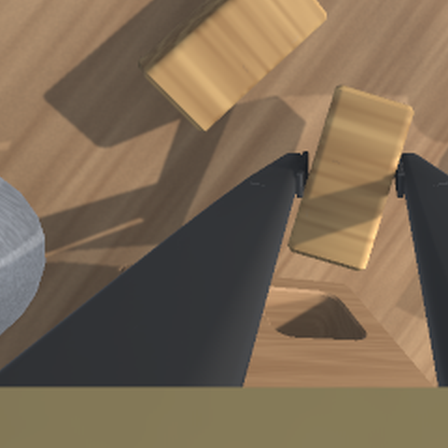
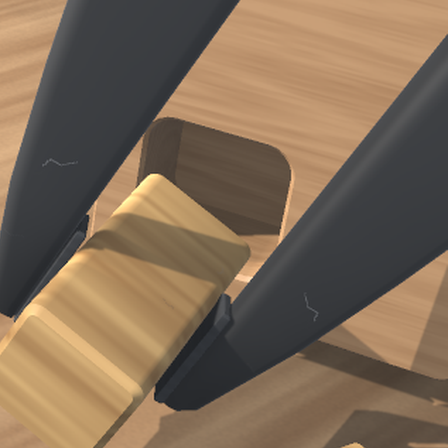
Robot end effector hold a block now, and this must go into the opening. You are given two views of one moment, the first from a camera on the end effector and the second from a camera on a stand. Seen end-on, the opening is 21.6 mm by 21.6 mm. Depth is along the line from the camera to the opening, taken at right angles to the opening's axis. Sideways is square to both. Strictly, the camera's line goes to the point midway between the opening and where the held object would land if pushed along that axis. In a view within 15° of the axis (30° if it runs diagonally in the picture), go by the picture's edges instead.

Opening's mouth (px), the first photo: (308, 311)
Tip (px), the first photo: (326, 251)
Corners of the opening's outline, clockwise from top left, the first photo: (251, 286), (333, 292), (370, 339), (279, 335)
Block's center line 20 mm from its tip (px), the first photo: (352, 167)
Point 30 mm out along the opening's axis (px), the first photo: (345, 187)
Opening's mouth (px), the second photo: (210, 200)
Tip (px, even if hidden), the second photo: (175, 246)
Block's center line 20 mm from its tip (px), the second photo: (113, 320)
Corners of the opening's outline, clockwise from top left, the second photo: (150, 114), (294, 156), (268, 285), (131, 241)
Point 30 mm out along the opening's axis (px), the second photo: (134, 297)
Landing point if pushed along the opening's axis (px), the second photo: (209, 202)
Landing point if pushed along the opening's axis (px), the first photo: (308, 311)
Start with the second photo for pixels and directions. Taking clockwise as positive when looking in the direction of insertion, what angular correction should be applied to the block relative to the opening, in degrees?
-24°
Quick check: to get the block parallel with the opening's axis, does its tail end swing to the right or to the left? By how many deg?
1 deg right
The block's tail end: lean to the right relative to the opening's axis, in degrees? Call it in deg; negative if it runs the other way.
-1
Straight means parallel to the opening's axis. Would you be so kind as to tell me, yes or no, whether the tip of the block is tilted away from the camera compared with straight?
No
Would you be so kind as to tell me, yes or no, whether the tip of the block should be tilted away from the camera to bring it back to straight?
Yes
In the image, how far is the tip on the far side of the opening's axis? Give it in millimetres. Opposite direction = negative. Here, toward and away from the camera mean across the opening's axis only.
0.2
